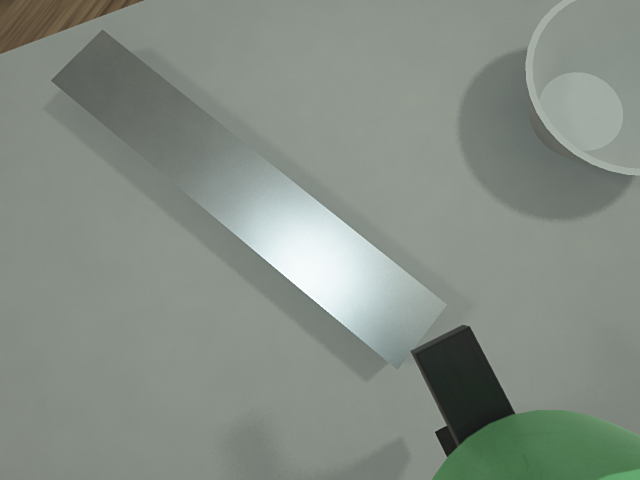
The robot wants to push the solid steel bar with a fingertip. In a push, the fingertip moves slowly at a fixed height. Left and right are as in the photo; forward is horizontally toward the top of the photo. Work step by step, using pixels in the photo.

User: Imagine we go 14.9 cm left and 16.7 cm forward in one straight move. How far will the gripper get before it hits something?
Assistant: Path of the gripper's tip: (446, 438) to (149, 101)
Height above the table: 2.7 cm to 2.7 cm
Nothing is in the way.
Answer: All the way
